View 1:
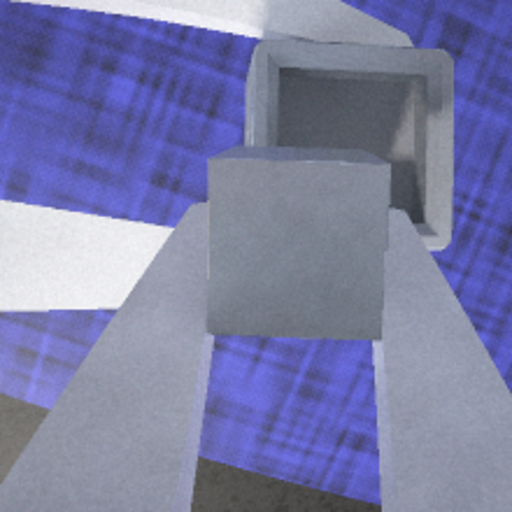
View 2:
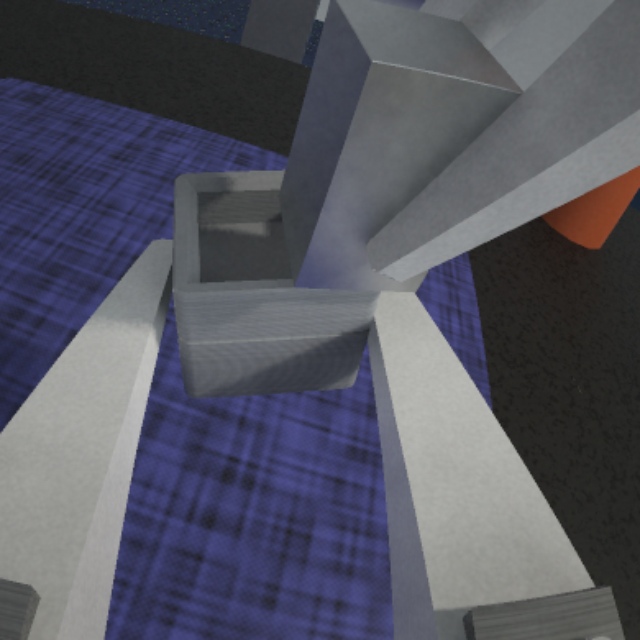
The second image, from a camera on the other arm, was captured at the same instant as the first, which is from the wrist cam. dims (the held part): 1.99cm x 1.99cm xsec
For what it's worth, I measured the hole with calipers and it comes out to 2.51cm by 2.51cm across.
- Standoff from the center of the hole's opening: 2.5 mm
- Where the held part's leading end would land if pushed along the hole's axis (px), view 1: x=296, y=210
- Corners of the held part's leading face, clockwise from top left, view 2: x=278, y=197, x=385, y=206, x=415, y=293, x=293, y=288
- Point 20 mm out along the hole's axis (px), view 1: x=382, y=131
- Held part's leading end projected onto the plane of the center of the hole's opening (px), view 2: x=342, y=254
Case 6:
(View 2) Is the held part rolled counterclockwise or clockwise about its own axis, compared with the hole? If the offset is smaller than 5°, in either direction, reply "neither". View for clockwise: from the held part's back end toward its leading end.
neither
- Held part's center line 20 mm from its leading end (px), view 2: x=384, y=144
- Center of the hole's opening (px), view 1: x=355, y=144
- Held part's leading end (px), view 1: x=298, y=210
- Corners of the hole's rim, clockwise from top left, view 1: x=280, y=64, x=430, y=73, x=428, y=223, x=276, y=219
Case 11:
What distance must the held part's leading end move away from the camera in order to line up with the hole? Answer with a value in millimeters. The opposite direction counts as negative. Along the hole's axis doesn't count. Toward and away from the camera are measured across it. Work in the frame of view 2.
+6.4
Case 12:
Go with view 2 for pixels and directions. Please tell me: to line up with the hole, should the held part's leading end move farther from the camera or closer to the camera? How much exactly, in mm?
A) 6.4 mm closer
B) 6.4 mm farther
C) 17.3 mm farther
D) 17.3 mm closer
B
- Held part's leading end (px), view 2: x=344, y=242
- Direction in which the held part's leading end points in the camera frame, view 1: [0.06, -0.18, 0.98]
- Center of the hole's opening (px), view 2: x=269, y=221
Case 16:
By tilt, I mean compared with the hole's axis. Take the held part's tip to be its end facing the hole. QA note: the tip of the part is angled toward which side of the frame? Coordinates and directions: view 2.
Left
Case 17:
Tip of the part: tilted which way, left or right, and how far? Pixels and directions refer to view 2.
9° to the left
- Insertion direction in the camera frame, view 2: [-0.02, 0.72, 0.69]
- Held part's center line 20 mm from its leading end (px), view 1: x=297, y=228
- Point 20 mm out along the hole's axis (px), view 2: x=275, y=119
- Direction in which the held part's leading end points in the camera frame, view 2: [-0.16, 0.64, 0.75]
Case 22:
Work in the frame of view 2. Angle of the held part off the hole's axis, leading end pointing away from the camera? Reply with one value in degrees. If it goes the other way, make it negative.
+4
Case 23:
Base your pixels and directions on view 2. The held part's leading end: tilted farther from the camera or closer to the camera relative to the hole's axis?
Farther
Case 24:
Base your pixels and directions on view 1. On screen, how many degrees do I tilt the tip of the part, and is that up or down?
7°, down
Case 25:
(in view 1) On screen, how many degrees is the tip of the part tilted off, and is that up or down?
7°, up
